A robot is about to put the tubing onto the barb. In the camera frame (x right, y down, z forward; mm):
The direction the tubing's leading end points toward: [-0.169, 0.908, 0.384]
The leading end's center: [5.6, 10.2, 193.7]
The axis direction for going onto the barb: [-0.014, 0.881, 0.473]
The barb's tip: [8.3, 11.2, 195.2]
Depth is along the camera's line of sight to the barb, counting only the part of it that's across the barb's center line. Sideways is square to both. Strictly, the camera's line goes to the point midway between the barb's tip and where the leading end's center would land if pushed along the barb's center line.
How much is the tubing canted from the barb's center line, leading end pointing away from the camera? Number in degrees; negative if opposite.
-6
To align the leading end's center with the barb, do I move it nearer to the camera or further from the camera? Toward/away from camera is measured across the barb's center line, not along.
further
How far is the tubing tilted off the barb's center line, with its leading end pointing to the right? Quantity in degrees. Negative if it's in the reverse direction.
-9
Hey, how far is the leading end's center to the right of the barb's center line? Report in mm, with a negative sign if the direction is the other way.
-2.7
